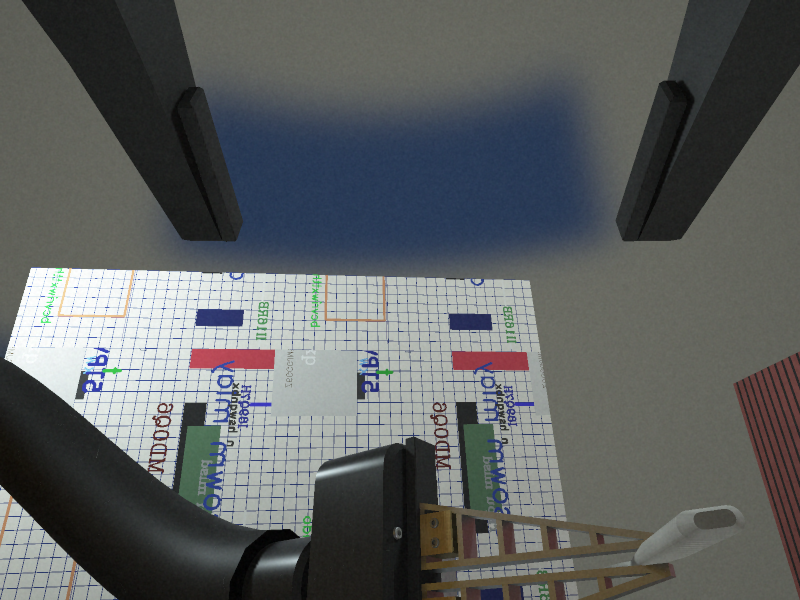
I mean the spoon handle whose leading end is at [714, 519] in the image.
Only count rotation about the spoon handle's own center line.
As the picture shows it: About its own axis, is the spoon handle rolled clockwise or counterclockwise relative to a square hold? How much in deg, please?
5 deg counterclockwise
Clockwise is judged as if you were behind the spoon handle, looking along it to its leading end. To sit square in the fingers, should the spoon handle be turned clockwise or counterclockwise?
Counterclockwise
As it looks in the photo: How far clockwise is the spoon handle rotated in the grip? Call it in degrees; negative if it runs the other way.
-5
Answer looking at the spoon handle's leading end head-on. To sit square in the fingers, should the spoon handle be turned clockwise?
Yes
